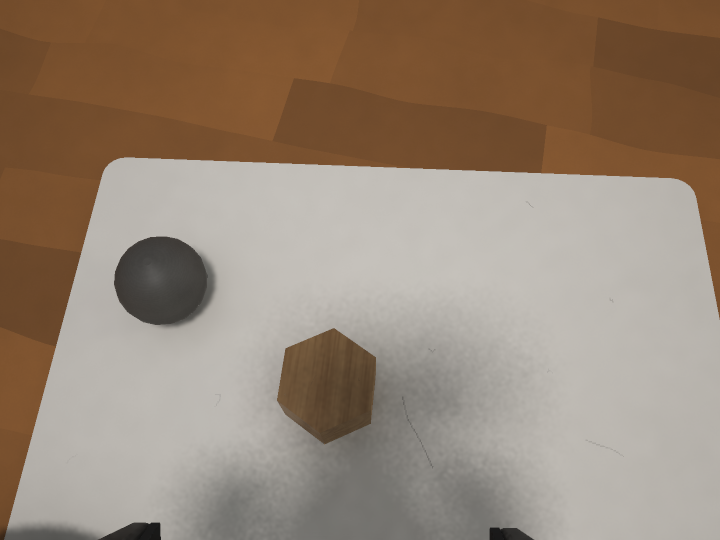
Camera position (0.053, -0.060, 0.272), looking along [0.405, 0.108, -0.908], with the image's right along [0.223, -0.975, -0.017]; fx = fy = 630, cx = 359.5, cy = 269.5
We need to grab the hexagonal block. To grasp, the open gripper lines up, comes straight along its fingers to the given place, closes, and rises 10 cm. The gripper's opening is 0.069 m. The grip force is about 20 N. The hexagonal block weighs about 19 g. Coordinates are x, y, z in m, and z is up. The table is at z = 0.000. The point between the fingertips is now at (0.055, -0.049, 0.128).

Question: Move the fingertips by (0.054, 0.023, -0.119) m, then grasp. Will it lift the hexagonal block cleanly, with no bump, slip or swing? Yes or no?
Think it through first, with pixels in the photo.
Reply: Open fingertips: (241, 394) and (405, 396)
Their height above the table: 0.009 m
Way in: clear.
The fingers overlap it by 0.021 m from their tips.
Width at the pads: 0.037 m
Once gripped, the pads press on it head-on.
Weight: about 19 g
Center of mass: (329, 386)
The pads can hold that.
Answer: Yes

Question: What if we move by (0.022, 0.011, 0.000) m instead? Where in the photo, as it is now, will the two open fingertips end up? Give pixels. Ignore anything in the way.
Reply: (149, 417) and (453, 420)

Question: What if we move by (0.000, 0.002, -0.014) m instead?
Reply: (171, 533) and (470, 537)

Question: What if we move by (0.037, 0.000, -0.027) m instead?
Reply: (238, 394) and (491, 396)

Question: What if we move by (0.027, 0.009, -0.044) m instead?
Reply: (210, 434) and (446, 437)

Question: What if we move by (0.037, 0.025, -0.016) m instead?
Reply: (138, 364) and (401, 367)

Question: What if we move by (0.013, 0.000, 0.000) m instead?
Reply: (181, 470) and (497, 474)
